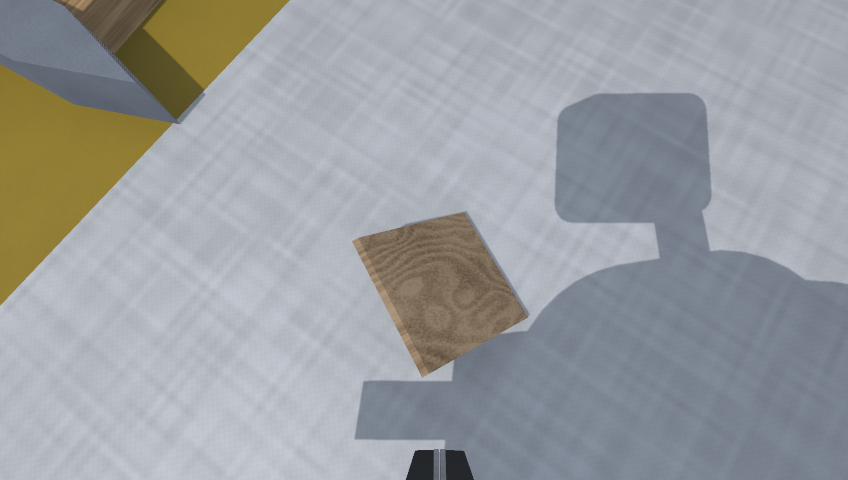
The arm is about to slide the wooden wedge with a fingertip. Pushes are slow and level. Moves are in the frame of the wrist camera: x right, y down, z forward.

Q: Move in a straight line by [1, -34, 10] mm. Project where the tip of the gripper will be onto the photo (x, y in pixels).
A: [442, 325]

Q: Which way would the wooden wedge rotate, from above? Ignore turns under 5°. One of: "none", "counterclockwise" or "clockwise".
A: none
